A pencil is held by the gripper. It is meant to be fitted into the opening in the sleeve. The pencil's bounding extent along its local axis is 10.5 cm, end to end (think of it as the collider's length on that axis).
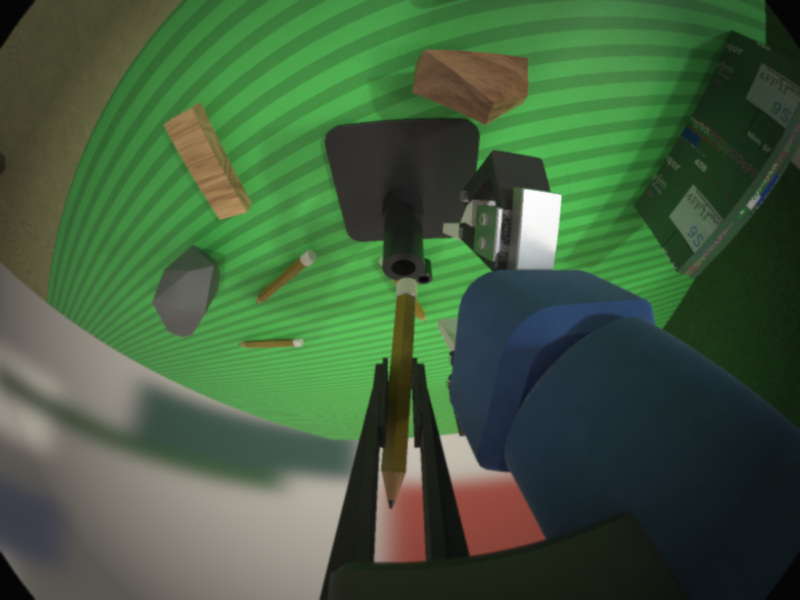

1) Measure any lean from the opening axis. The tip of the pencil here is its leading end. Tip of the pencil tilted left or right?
Right
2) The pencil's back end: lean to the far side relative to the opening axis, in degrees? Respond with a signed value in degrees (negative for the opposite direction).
-1.9
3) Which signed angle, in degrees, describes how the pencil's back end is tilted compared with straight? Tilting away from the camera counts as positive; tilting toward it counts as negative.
-1.9°
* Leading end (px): (407, 283)
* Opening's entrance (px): (403, 268)
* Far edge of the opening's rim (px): (403, 275)
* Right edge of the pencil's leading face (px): (415, 283)
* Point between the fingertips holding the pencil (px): (400, 369)
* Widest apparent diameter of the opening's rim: 25 px
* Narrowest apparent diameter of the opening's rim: 16 px
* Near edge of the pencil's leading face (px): (407, 277)
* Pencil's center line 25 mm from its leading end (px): (404, 324)
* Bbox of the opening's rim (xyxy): [391, 259, 415, 275]
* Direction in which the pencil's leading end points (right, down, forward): [0.07, -0.80, 0.59]
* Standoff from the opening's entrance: 10.1 mm
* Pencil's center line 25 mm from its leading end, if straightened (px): (408, 325)
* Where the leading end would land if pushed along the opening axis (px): (407, 268)
